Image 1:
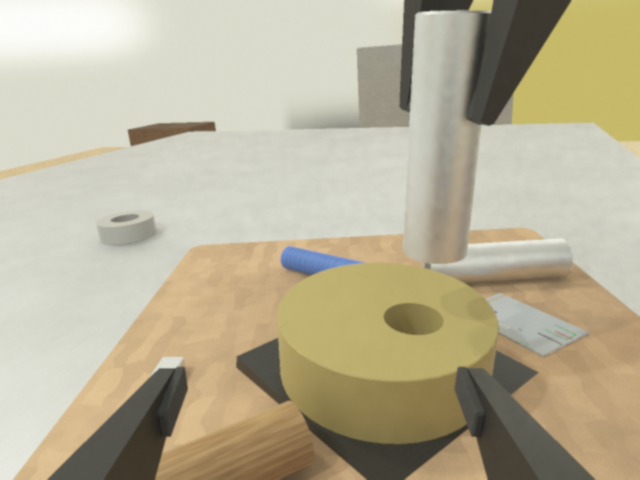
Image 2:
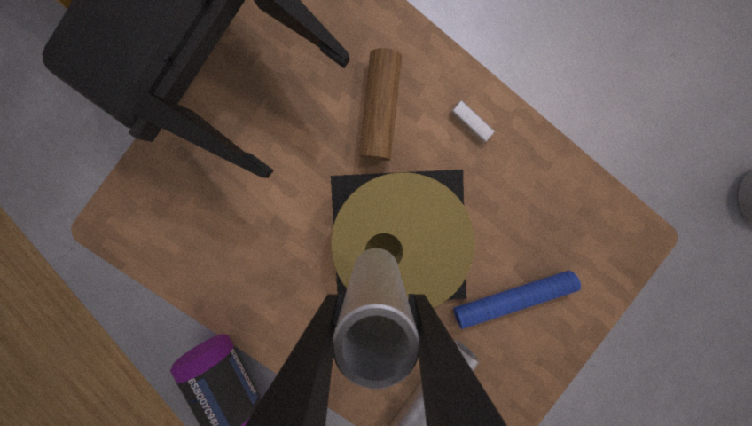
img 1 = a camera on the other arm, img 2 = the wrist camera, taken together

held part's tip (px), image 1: (434, 250)
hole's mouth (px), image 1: (413, 318)
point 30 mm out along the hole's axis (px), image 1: (417, 254)
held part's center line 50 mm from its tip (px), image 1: (445, 122)
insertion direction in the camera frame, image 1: [0.02, 0.92, 0.40]
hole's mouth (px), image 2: (383, 252)
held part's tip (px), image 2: (376, 270)
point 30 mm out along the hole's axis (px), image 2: (385, 262)
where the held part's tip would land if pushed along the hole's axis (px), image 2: (376, 257)
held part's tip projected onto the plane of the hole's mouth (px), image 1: (428, 320)
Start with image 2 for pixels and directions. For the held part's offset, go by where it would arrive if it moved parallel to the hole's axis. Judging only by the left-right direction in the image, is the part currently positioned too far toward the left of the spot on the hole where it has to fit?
Yes
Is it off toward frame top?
No
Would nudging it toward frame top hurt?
No
